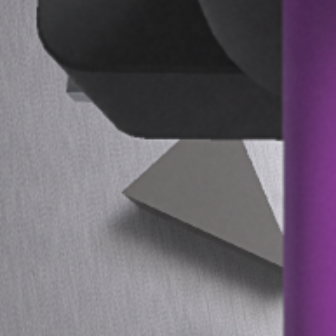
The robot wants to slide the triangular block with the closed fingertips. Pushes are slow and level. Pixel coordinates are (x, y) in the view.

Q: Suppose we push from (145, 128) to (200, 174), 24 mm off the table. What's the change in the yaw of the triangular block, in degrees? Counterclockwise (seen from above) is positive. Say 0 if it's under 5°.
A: 0
